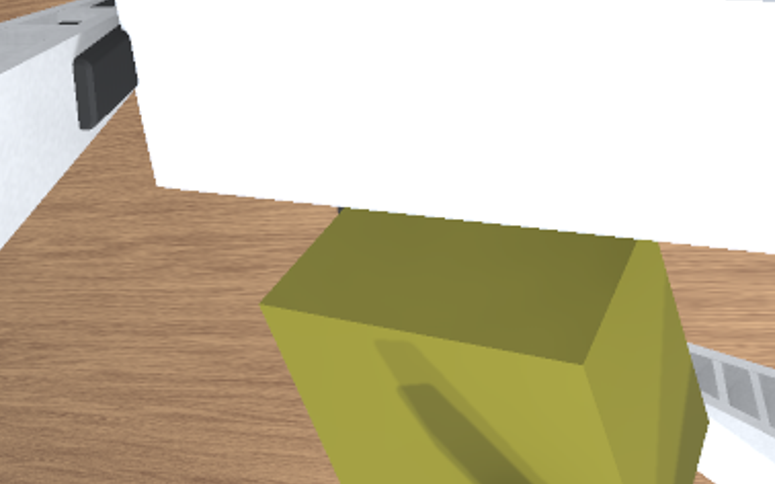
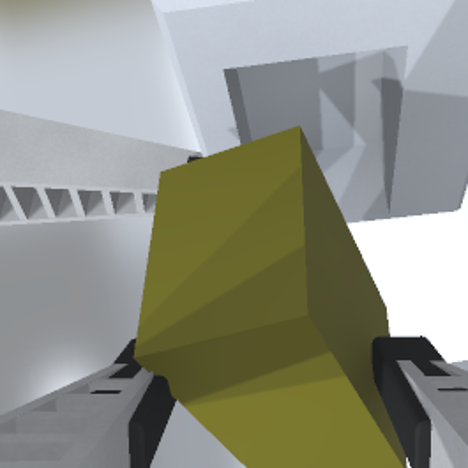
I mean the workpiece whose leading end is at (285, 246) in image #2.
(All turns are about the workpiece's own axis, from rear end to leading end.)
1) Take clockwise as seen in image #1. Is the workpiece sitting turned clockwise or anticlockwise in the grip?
clockwise

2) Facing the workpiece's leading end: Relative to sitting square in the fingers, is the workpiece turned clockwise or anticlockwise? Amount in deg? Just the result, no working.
clockwise, 22 deg
